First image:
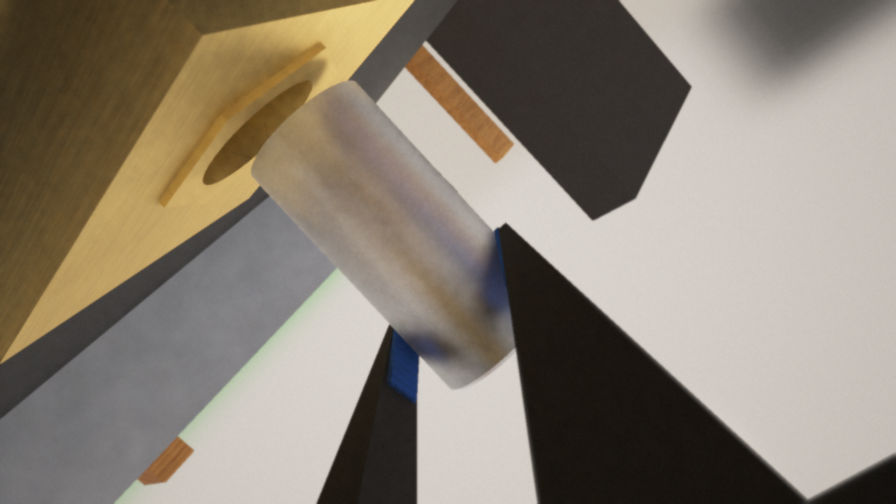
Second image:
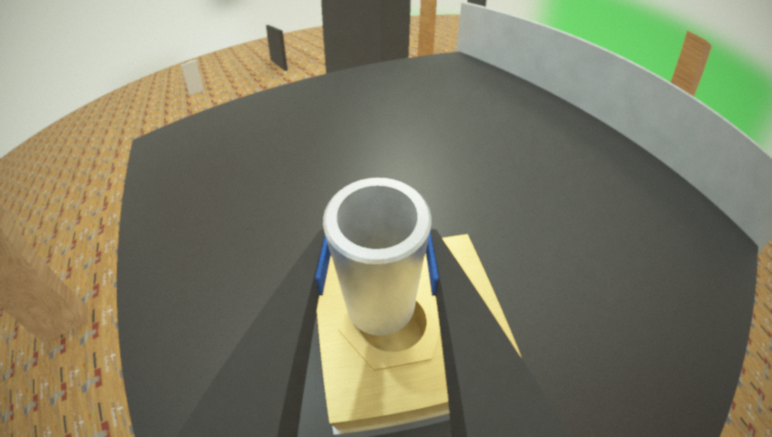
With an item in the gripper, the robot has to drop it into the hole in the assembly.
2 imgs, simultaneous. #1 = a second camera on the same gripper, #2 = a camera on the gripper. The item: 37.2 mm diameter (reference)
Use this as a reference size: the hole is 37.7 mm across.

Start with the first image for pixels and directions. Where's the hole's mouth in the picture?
(259, 133)

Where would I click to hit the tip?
(306, 131)

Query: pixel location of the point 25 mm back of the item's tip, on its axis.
(370, 200)

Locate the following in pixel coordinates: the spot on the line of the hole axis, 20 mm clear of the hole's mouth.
(316, 189)

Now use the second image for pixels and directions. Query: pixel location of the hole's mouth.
(392, 320)

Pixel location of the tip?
(380, 303)

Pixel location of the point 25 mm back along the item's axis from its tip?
(379, 282)

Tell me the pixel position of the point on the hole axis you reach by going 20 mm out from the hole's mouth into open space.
(393, 302)

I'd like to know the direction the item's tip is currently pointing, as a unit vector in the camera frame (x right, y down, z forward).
[0.00, 0.61, 0.79]

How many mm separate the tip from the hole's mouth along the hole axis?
7.1 mm

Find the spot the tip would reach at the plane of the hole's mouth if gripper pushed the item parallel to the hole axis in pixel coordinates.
(380, 309)

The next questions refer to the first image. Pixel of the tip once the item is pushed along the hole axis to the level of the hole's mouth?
(287, 111)

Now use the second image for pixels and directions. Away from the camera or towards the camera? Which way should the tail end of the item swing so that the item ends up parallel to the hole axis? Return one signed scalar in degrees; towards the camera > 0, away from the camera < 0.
-7

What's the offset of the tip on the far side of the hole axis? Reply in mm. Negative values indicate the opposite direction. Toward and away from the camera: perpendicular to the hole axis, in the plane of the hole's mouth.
7.0

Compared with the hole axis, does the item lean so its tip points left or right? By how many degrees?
0 degrees

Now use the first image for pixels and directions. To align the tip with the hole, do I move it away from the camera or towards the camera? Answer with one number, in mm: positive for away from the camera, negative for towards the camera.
-4.0

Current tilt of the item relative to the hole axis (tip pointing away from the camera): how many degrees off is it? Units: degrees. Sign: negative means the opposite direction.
7

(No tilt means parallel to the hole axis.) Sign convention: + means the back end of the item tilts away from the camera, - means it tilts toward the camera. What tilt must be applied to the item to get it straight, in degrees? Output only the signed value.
+7

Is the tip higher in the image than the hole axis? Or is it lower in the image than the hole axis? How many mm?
9.1 mm higher
